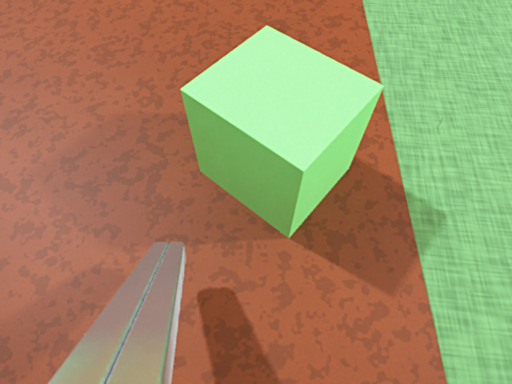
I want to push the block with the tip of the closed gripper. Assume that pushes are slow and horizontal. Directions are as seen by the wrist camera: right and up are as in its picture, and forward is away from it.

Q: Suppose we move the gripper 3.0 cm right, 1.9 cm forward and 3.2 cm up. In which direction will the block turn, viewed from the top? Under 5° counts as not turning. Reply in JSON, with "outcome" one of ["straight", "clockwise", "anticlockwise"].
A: {"outcome": "straight"}

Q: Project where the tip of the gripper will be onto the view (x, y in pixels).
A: (265, 155)
